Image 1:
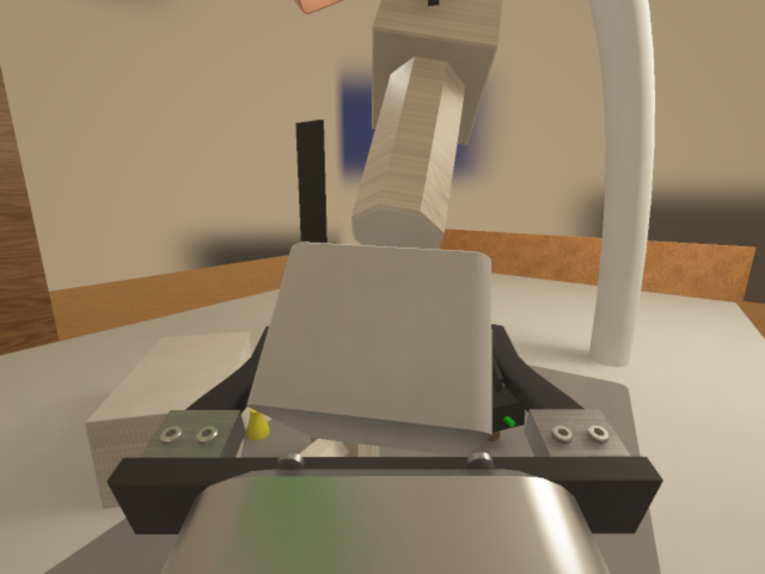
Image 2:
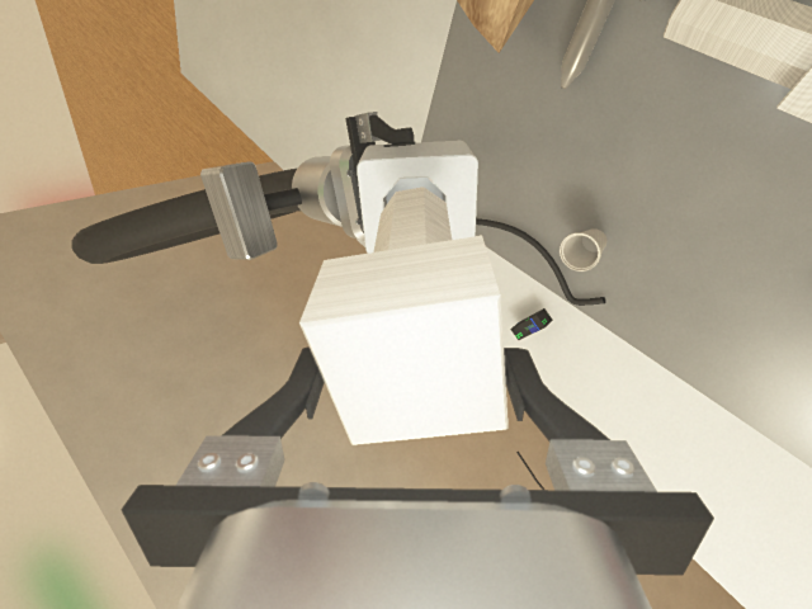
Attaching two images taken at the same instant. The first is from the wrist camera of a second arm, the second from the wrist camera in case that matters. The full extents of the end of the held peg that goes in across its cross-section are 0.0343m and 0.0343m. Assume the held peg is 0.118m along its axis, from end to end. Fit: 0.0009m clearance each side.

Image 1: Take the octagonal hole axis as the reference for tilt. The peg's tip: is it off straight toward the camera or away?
Away, by 2°.
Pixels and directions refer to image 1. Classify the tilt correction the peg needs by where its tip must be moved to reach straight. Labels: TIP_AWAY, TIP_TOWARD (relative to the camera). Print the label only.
TIP_TOWARD
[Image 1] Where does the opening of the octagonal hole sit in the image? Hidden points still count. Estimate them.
(395,296)
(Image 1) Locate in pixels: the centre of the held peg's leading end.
(395,237)
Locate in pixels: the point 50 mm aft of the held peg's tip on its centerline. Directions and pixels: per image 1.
(415,142)
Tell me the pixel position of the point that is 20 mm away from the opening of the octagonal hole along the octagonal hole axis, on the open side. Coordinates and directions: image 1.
(401,249)
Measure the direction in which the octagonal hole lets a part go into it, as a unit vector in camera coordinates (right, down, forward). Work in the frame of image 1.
[-0.12, 0.88, -0.45]
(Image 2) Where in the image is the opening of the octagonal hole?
(415,210)
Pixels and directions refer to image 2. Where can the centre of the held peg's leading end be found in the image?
(415,220)
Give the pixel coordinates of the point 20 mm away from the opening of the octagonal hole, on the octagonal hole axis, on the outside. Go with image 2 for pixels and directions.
(415,221)
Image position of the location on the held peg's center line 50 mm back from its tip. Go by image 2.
(415,267)
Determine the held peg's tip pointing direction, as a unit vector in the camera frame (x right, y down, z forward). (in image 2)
[0.02, -0.58, 0.81]
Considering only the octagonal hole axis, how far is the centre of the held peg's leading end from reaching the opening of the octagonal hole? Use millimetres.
24.9 mm
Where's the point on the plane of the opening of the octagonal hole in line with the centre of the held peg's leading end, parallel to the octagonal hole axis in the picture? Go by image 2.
(414,205)
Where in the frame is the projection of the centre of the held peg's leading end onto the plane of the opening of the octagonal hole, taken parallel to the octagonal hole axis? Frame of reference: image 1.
(387,296)
